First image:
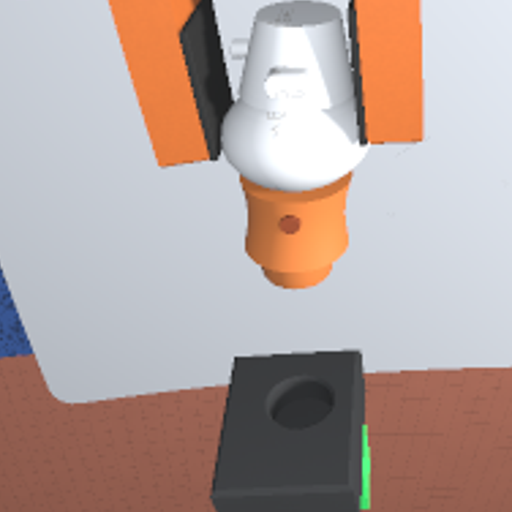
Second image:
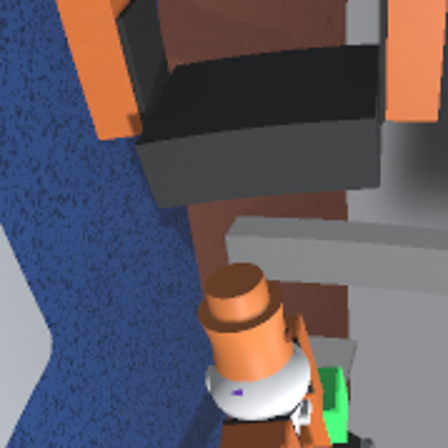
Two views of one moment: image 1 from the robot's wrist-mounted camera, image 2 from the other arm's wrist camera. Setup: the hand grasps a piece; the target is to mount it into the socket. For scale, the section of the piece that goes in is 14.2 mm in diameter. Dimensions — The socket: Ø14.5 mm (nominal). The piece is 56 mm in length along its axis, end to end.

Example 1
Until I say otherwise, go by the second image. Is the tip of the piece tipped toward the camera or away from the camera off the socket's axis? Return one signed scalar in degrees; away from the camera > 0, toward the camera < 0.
7
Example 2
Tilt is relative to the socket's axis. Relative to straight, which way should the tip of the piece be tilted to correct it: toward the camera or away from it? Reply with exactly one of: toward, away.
toward
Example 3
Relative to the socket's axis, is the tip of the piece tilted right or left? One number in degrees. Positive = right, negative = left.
2
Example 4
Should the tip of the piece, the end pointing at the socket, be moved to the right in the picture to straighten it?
No
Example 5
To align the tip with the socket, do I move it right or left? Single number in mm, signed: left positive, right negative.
-10.8
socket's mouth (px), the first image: (300, 401)
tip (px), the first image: (297, 268)
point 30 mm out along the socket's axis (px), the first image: (278, 302)
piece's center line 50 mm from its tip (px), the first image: (297, 43)
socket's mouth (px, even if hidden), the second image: (255, 162)
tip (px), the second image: (233, 279)
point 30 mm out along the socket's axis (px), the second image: (280, 268)
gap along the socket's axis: 30.0 mm
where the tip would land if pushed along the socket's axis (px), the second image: (200, 176)
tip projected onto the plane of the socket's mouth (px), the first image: (315, 366)
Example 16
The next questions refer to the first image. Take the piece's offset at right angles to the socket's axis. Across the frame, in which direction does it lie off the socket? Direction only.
right
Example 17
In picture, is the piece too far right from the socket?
Yes
